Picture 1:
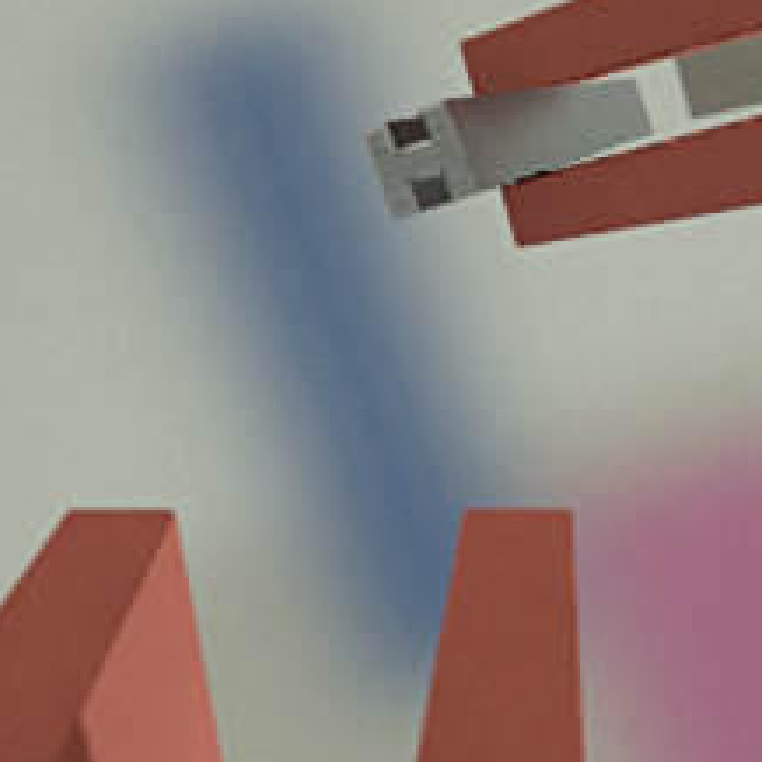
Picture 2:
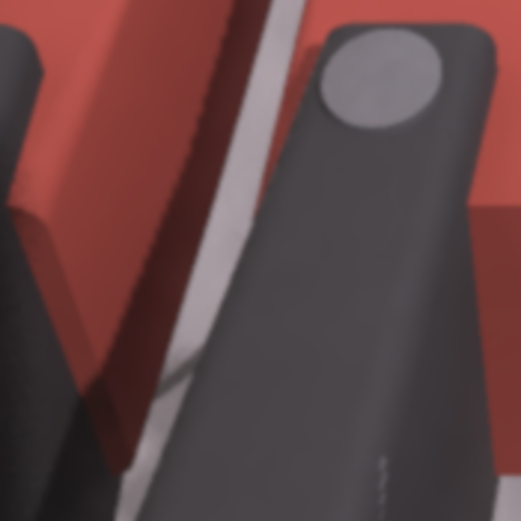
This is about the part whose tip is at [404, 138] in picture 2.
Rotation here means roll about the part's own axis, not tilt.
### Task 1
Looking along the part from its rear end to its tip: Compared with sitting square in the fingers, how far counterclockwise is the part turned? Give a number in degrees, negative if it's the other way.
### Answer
-5
